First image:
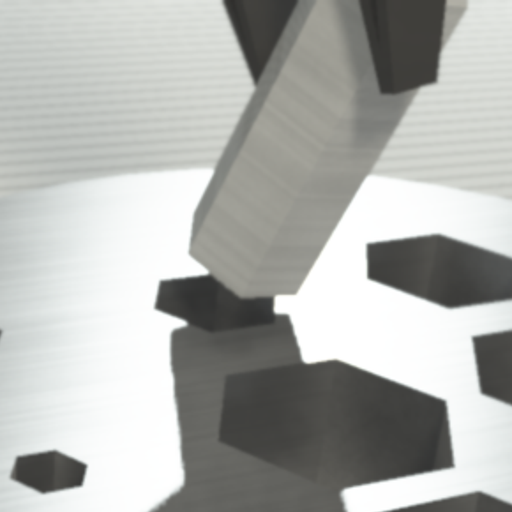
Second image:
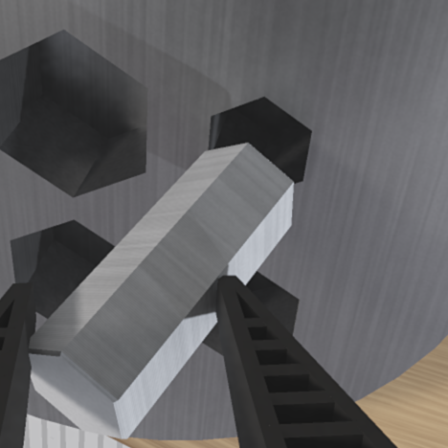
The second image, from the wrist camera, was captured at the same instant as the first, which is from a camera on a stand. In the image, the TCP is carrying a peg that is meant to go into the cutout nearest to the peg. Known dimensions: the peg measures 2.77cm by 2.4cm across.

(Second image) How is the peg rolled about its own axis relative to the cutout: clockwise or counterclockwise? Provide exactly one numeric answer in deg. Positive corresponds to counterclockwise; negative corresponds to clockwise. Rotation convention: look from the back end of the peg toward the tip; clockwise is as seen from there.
3

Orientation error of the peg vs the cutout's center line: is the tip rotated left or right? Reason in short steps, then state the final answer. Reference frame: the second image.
Tip at (249, 186)
50 mm back along its center line: (131, 325)
If it were straight, that would be at (208, 322)
The difference has a component of 74.4 px left
At about 4.9 px/mm, that's 74.4 / 4.9 = 15.2 mm
Its back end leans asin(15.2 / 50) = 18° that way, so its tip points right
Answer: right

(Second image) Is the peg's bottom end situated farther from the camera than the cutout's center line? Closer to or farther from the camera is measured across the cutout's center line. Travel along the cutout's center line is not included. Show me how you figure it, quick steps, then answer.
The second image: tip at (249, 186), cutout at (257, 149)
The first image: tip at (243, 256), cutout at (215, 301)
Let g be the gap along the axis, d the offset away from the second image's camera, and s the offset to the right in the second image
s ≈ 0.8 mm
In the second image it looks 9.2 mm out along the axis: 0.51 g + 0.86 d = 9.2
In the first image it looks 9.4 mm out along the axis: 0.9 g + 0.16 d + 0.41 s = 9.4
Solving: g = 9.1 mm, d = 5.3 mm
Answer: yes

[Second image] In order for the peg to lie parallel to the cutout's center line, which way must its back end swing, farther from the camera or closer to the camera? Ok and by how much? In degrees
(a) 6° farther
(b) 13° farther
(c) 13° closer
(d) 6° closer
c

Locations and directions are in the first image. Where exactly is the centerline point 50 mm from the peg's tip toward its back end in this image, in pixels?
(353, 55)

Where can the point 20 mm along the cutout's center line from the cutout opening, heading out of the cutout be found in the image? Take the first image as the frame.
(225, 209)

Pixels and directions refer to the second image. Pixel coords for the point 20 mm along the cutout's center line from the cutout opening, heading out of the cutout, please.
(244, 192)

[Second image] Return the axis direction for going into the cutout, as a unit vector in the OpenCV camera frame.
[0.26, -0.63, 0.73]

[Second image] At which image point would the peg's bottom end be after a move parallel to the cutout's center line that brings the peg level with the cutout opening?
(255, 167)

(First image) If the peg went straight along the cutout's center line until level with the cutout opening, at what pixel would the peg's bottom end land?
(238, 297)
